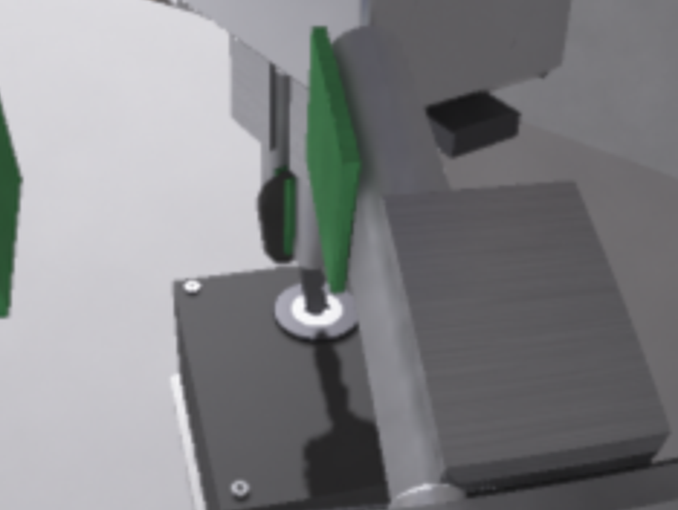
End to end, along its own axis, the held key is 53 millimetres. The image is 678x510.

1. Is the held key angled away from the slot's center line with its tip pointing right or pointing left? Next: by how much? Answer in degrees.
6° right
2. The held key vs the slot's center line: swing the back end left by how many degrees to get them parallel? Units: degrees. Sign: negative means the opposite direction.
-6
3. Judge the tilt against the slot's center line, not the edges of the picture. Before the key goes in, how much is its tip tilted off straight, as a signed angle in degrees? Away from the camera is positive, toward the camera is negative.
+7°
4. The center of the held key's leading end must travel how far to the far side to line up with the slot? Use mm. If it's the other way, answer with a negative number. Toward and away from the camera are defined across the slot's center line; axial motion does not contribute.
5.7
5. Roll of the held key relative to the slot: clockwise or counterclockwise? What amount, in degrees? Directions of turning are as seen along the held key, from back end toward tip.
Unclear from this view: somewhere between 7° clockwise and 30° counterclockwise. I'd look again from closer, or from another side.
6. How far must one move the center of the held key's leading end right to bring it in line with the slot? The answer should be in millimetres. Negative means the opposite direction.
-0.6
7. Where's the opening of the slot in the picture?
(317, 308)
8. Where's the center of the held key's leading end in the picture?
(318, 313)
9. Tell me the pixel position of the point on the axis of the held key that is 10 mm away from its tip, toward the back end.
(316, 289)
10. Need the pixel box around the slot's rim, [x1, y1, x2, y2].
[301, 304, 332, 313]
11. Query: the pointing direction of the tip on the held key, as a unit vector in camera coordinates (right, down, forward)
[0.14, 0.76, 0.63]
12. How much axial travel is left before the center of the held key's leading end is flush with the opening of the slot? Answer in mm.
3.1 mm
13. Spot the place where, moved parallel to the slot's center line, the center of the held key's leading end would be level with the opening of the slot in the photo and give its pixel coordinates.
(318, 322)
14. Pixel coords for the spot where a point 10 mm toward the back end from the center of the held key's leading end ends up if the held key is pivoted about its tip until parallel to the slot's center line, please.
(320, 286)
